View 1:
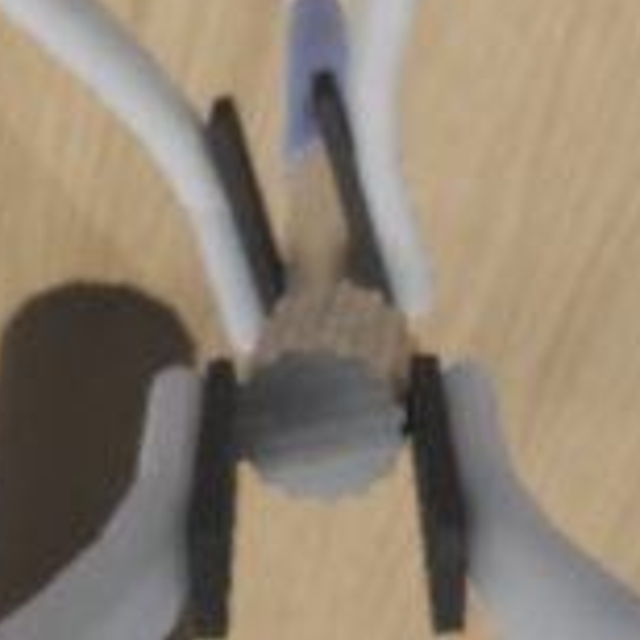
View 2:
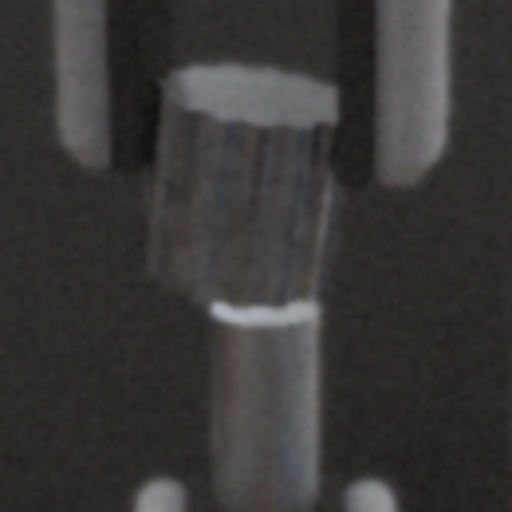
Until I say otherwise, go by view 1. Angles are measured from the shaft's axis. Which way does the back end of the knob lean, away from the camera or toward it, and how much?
Toward the camera, 4 degrees.
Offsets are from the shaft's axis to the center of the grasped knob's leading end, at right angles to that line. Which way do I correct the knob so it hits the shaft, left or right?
left
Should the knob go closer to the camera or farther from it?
Farther
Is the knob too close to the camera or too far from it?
Too close
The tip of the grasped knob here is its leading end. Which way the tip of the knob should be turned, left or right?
It should be turned to the left.
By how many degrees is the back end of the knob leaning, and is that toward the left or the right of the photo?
8°, toward the left.
